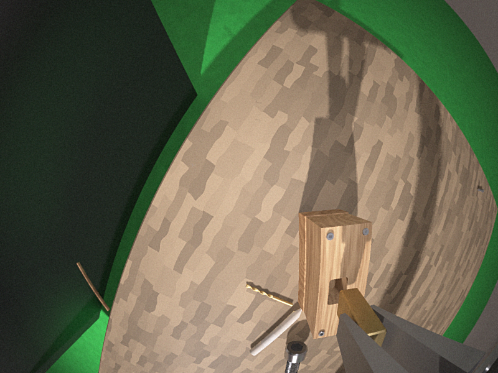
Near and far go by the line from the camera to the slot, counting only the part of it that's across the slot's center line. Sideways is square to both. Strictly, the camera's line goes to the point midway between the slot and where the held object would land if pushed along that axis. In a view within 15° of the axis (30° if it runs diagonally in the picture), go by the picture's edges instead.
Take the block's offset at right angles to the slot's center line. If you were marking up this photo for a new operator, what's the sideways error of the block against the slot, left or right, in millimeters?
Right, 1.2 mm
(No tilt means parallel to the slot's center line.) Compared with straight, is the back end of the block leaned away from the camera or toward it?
Toward the camera
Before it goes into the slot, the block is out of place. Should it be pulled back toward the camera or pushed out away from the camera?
Pulled back
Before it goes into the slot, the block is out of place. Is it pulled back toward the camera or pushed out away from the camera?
Pushed out
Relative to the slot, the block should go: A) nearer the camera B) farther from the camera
A
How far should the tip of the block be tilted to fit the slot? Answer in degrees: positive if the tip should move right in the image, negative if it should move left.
-4°
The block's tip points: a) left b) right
b
